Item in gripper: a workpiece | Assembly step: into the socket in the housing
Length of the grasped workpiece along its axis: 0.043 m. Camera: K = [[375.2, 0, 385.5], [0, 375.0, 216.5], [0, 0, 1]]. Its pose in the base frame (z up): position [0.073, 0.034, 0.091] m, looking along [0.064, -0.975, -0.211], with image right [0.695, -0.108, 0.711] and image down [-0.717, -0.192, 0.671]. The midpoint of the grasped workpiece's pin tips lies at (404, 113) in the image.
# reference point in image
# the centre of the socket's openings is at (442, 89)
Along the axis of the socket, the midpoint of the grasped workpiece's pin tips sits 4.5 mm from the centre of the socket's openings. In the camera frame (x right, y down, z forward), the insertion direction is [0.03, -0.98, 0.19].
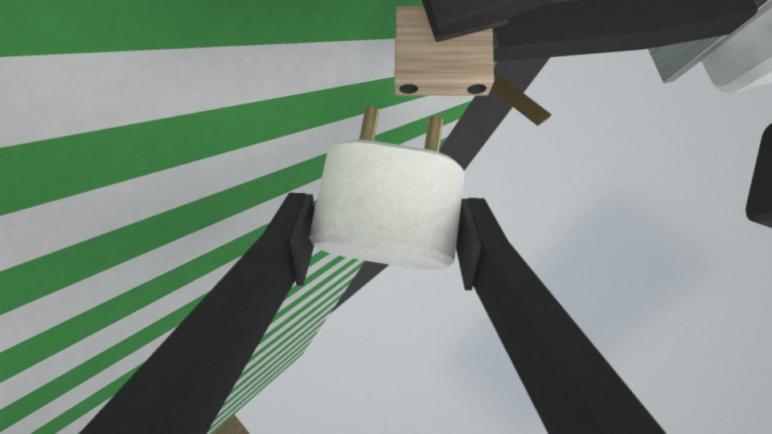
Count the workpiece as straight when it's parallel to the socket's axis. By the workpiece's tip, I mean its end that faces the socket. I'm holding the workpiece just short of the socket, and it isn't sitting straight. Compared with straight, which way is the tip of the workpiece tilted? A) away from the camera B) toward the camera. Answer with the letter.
A

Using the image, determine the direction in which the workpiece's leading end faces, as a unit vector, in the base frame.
[0.81, -0.08, -0.58]

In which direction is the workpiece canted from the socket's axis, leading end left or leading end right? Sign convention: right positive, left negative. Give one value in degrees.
7

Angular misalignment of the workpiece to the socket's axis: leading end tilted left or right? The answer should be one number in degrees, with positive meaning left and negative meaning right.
-7

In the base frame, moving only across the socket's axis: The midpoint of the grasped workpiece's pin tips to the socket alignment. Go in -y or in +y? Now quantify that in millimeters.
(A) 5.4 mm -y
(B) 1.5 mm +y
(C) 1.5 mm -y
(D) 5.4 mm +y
D

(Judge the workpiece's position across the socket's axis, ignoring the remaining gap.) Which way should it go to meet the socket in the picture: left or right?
Right

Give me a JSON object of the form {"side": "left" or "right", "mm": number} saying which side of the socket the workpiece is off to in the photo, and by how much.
{"side": "left", "mm": 10.9}

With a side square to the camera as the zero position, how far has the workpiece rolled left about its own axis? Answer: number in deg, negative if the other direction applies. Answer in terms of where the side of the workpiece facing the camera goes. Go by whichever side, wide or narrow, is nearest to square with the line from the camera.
2

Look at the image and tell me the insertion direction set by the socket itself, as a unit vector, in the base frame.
[0.73, 0.00, -0.68]

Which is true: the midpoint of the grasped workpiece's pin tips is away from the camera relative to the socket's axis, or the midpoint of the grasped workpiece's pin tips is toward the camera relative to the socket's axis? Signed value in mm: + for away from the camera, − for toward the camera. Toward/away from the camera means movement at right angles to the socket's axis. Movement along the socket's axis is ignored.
5.6

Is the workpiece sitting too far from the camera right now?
Yes
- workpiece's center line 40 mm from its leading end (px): (382, 245)
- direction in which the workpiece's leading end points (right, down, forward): [0.16, -0.95, 0.26]
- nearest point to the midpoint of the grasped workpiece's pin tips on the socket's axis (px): (442, 103)
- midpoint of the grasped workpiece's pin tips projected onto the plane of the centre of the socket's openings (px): (404, 99)
